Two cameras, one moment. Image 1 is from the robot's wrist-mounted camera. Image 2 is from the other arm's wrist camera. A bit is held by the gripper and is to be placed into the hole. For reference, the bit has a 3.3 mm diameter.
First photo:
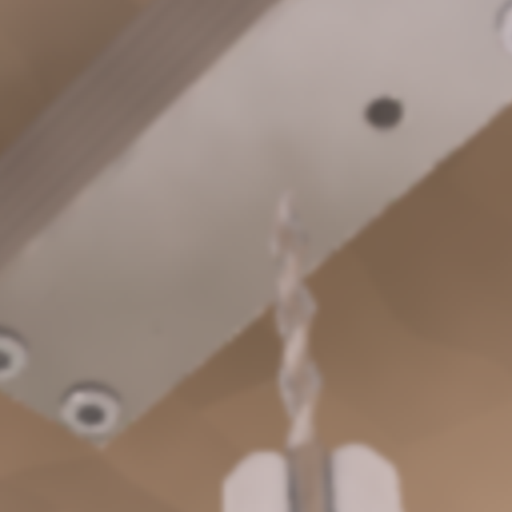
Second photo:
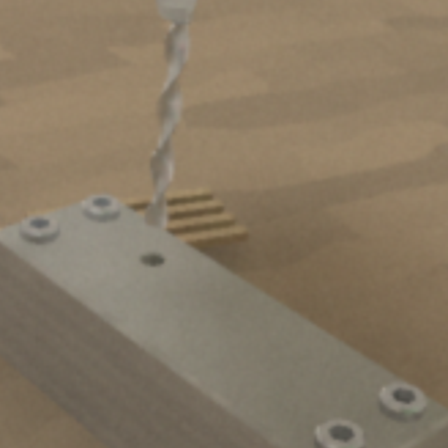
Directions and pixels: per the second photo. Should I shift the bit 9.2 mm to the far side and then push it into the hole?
Not yet. Swing the bit's tail end 3 deg left, pivoting on its leading end. Then make that move, and slide it straight in.
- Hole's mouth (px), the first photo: [384, 115]
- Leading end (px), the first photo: [286, 202]
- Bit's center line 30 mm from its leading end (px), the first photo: [308, 465]
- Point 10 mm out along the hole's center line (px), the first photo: [392, 184]
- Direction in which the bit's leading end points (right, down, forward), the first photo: [-0.02, -0.71, 0.70]
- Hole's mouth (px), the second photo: [152, 258]
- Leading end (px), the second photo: [155, 224]
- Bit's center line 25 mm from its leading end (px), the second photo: [176, 50]
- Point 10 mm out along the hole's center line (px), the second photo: [156, 198]
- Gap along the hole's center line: 10.9 mm
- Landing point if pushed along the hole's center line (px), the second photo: [150, 292]
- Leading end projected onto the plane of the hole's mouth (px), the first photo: [283, 127]
